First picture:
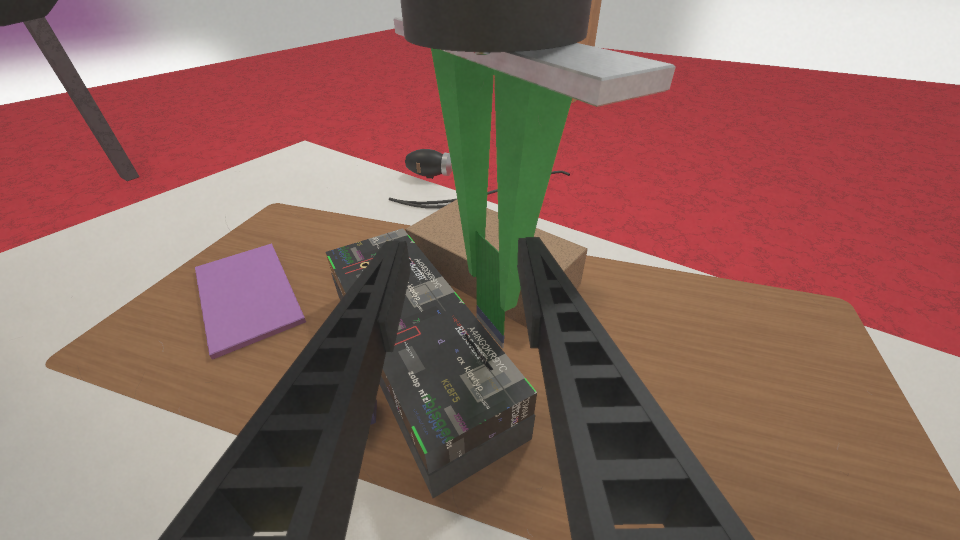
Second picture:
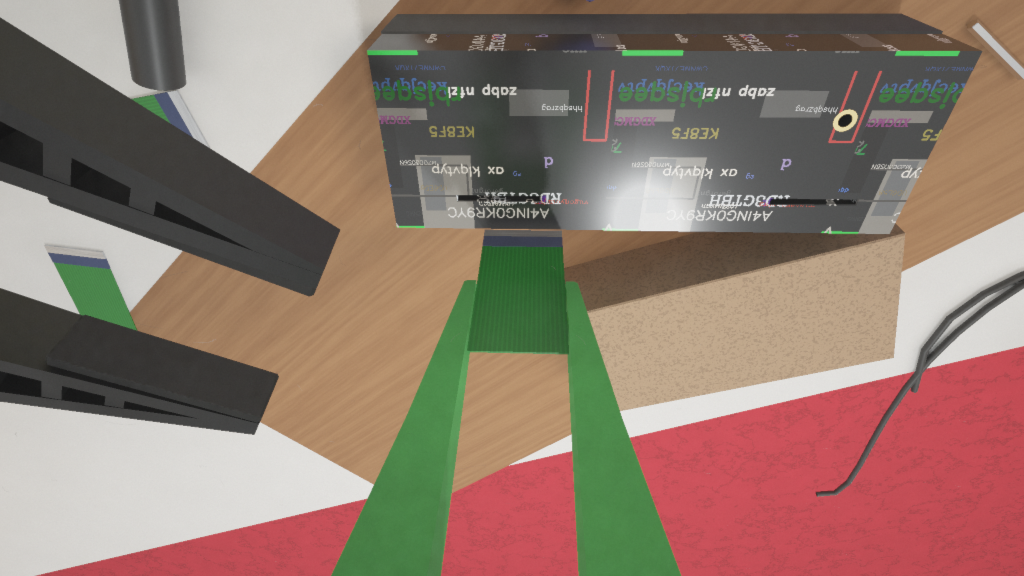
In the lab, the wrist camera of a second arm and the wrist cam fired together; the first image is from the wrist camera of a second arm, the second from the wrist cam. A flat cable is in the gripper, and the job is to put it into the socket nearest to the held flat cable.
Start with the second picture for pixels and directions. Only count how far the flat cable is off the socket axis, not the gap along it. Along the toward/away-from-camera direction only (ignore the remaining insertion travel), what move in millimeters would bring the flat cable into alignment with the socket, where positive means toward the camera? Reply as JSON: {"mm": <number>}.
{"mm": 12.1}
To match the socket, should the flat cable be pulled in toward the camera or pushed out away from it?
Pulled in
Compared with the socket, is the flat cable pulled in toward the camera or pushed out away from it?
Pushed out
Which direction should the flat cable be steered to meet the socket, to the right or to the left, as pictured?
It should be steered to the left.
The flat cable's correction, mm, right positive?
-9.2 mm
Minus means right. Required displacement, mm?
9.2 mm
